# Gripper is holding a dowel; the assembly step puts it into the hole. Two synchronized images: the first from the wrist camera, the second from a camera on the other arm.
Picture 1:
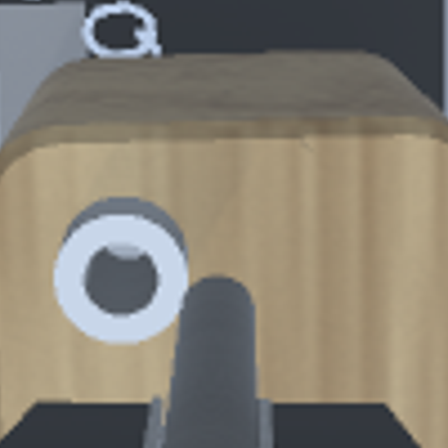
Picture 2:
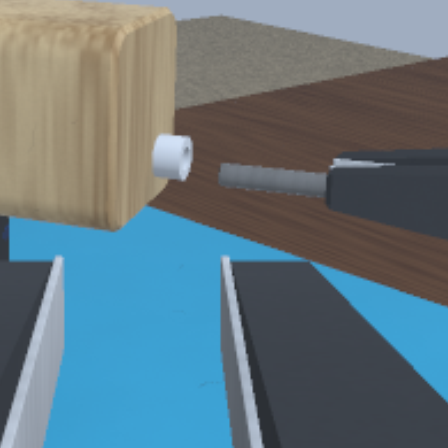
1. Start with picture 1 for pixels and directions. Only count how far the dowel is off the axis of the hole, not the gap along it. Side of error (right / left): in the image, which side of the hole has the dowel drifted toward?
Right

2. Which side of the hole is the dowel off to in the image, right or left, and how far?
Right, 6.9 mm

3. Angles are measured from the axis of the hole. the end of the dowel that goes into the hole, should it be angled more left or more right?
left
